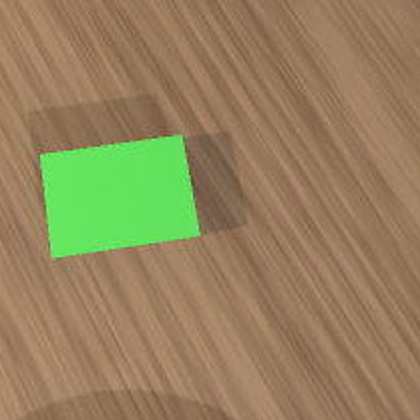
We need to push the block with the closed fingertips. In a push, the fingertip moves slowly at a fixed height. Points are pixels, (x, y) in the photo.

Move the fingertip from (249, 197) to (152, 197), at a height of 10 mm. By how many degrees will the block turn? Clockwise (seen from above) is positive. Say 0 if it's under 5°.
0
